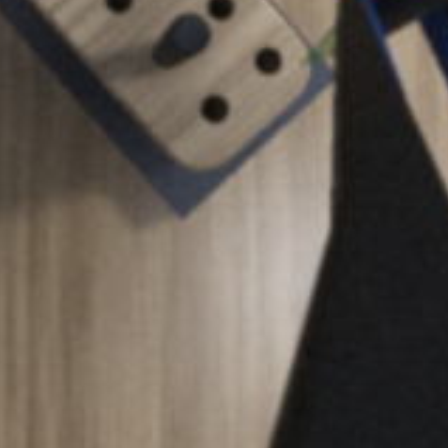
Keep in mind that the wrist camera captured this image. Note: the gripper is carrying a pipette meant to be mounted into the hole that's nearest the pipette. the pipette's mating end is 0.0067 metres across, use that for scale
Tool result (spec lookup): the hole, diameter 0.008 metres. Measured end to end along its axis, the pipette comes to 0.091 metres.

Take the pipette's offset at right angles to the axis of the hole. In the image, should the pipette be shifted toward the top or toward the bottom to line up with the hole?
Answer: Toward the top

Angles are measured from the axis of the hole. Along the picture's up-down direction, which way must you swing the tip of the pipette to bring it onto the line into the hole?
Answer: Upward

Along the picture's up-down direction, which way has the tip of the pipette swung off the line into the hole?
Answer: Downward

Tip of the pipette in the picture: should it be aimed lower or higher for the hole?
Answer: higher

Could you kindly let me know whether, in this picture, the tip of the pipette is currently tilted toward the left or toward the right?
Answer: The tip is tilted toward the left.

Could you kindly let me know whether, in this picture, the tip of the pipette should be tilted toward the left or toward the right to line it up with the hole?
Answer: The tip should be tilted toward the right.
